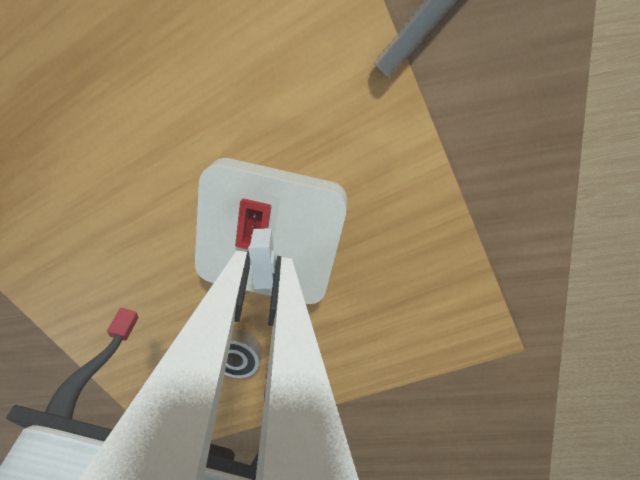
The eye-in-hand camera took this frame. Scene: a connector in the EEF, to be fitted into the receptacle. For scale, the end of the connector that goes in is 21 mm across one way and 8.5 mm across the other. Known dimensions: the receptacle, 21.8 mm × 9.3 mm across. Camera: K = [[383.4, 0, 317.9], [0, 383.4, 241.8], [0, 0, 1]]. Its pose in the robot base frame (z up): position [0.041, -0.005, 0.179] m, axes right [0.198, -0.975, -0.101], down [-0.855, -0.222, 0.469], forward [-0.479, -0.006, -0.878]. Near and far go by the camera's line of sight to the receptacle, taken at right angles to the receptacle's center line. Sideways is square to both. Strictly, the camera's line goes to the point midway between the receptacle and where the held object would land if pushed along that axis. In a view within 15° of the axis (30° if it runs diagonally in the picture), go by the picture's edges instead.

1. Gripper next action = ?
Swing the connector's tail end 8 deg to the left, pivoting on its leading end. Roll it 13 deg clockwise, as seen from its tail end. Move the connector 10 mm to the left and 6 mm further from the camera. Then push it straight in.

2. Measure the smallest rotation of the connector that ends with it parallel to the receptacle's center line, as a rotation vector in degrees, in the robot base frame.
[-8, 1, 0]

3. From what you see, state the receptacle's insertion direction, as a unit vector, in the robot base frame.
[0.00, 0.00, -1.00]

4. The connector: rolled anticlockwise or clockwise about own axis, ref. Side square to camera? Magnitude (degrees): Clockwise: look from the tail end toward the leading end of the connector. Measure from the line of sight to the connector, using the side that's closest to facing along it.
14 deg anticlockwise

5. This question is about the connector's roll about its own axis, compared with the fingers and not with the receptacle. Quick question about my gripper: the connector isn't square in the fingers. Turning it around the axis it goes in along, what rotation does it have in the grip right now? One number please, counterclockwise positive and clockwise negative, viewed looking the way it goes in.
13°

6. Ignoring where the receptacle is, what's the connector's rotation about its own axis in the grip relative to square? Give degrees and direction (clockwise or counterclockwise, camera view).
13° counterclockwise

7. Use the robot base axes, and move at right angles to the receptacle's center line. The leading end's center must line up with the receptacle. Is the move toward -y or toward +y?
+y

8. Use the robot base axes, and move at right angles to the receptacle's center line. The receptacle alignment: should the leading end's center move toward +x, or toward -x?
-x

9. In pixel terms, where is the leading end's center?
(264, 247)

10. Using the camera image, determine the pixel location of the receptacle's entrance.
(252, 227)

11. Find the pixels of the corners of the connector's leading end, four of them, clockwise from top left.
(253, 228), (271, 228), (275, 264), (258, 265)

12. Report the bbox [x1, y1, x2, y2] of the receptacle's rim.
[241, 207, 263, 246]

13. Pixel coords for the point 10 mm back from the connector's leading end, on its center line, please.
(263, 258)

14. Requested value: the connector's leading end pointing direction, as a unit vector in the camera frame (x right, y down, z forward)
[-0.04, -0.51, 0.86]

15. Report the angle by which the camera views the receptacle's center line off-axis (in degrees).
30

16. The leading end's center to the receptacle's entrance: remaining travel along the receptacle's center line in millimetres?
21 mm

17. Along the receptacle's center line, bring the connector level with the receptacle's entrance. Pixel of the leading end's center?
(273, 228)
